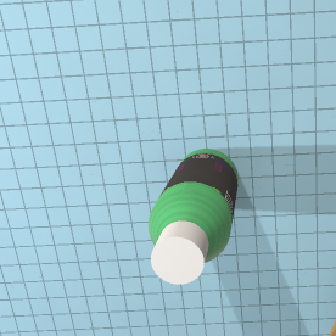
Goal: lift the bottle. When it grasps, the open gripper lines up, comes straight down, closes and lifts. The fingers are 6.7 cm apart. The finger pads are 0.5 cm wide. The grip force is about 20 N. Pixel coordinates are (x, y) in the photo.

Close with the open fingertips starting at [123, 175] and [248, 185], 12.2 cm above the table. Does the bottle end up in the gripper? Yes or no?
No
